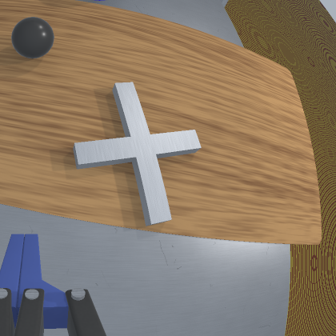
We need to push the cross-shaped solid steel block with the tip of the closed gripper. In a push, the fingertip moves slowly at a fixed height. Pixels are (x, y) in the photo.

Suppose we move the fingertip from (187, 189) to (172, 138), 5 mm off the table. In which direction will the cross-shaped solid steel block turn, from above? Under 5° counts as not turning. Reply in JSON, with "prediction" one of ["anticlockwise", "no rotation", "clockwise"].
{"prediction": "anticlockwise"}
